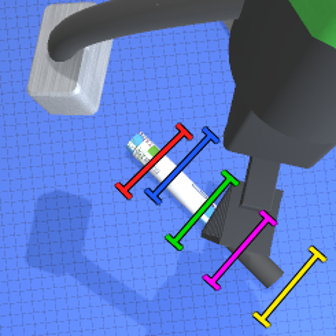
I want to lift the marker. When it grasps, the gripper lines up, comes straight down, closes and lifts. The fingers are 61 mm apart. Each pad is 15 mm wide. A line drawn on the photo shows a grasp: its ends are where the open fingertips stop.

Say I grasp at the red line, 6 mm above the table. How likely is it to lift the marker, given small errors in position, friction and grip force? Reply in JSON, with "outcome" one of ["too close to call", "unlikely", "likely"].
{"outcome": "likely"}
